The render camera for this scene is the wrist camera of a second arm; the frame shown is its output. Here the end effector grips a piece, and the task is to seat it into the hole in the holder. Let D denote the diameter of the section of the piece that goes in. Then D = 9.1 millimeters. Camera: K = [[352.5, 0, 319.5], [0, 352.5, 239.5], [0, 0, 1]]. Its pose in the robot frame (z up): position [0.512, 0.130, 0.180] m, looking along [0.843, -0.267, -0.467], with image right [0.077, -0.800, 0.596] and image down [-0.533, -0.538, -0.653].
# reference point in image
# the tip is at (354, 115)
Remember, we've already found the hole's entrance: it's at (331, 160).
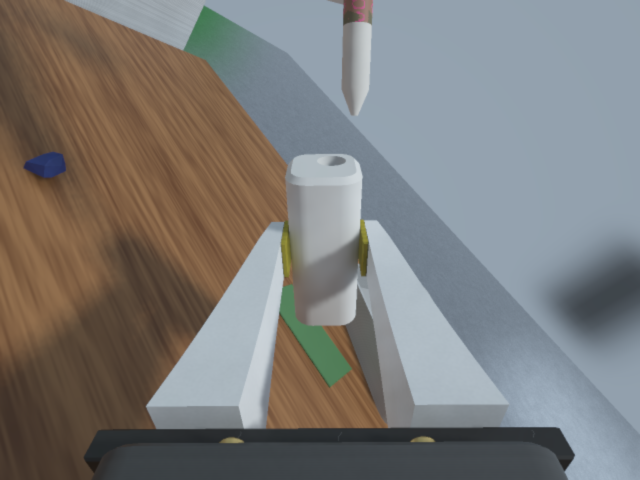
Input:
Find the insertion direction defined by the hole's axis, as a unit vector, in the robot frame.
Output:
[0.00, -0.61, -0.79]
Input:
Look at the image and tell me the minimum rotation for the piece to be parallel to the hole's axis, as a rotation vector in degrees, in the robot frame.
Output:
[0, -14, 11]
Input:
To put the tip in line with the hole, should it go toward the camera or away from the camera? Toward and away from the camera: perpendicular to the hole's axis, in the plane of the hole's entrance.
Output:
away
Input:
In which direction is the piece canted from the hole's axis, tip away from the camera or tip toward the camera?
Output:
toward
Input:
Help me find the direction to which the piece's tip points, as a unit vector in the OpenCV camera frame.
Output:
[-0.01, 0.97, 0.25]
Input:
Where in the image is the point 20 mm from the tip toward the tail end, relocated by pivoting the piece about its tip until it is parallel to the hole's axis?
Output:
(356, 47)
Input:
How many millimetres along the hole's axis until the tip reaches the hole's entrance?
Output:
19 mm
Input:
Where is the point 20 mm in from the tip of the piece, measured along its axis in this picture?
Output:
(356, 49)
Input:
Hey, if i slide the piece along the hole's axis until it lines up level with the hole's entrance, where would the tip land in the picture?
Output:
(352, 169)
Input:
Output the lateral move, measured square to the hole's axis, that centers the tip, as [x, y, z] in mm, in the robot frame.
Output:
[8.8, 6.4, -4.9]
